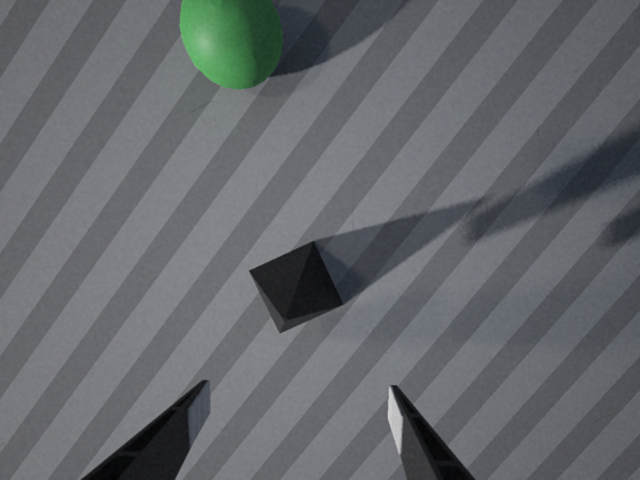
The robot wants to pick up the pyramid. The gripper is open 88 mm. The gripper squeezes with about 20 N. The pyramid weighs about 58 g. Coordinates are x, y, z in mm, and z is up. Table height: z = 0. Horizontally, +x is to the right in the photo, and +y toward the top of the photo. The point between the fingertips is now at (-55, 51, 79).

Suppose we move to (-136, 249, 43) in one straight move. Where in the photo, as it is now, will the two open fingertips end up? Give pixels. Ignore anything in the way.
(76, 20) and (234, 22)

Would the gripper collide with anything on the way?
Yes.
